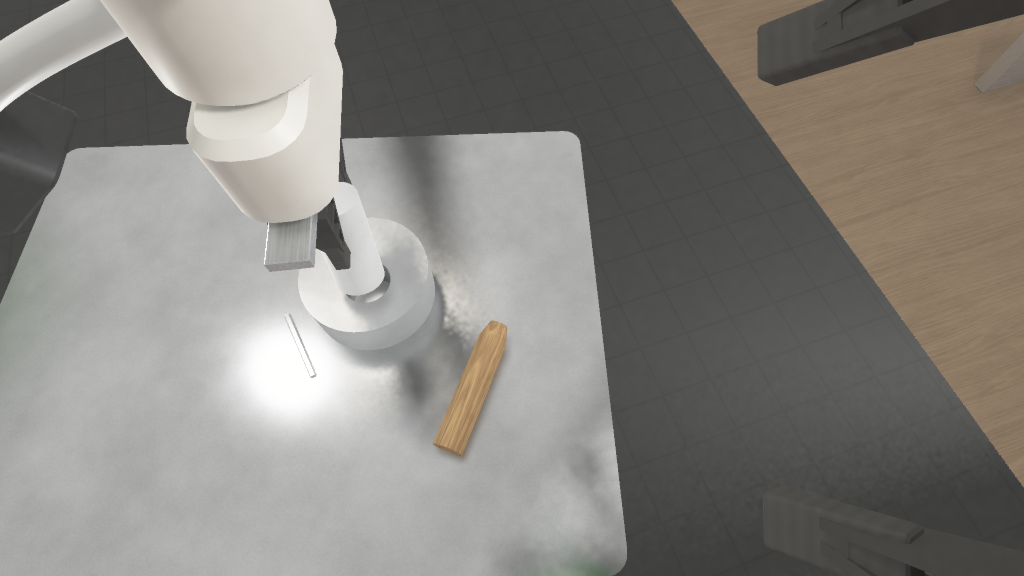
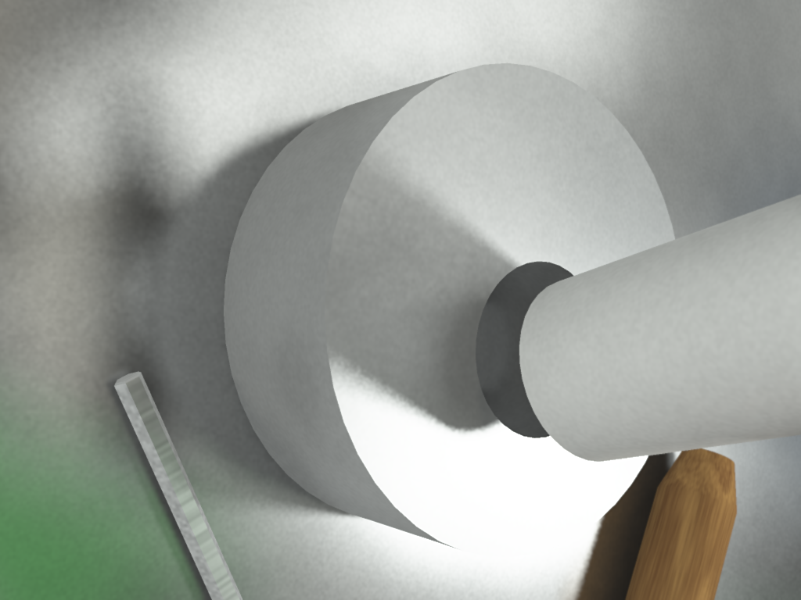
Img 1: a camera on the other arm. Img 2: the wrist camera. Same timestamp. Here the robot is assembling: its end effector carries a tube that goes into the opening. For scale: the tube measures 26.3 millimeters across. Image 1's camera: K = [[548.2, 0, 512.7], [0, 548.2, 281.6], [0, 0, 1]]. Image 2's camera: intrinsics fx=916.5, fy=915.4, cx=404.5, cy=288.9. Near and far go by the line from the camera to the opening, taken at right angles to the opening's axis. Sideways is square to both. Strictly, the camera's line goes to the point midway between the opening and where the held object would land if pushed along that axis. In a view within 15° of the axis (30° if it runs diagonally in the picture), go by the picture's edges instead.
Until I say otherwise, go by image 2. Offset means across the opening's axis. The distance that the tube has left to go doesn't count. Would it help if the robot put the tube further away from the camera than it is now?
Yes

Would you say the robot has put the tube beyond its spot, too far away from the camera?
No

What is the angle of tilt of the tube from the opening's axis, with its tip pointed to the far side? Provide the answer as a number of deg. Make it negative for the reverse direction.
1.7

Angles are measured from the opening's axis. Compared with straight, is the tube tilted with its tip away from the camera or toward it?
It's tilted with its tip away from the camera.

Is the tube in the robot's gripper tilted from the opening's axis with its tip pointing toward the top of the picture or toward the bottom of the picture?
down

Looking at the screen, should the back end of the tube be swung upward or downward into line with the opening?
downward

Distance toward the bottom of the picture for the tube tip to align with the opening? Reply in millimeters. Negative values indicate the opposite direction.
-2.6

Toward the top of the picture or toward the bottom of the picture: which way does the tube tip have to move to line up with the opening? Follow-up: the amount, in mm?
up, 2.6 mm
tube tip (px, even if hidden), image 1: (360, 278)
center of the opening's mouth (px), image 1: (366, 281)
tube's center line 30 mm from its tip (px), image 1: (345, 239)
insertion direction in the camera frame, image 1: [0.01, 0.45, 0.89]
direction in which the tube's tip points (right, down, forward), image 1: [0.04, 0.65, 0.76]
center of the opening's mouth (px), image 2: (542, 349)
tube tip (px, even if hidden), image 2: (583, 370)
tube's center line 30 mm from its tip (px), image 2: (769, 324)
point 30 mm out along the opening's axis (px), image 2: (714, 359)
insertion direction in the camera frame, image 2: [-0.60, 0.01, 0.80]
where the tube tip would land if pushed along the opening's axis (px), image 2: (537, 366)
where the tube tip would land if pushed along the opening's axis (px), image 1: (365, 285)
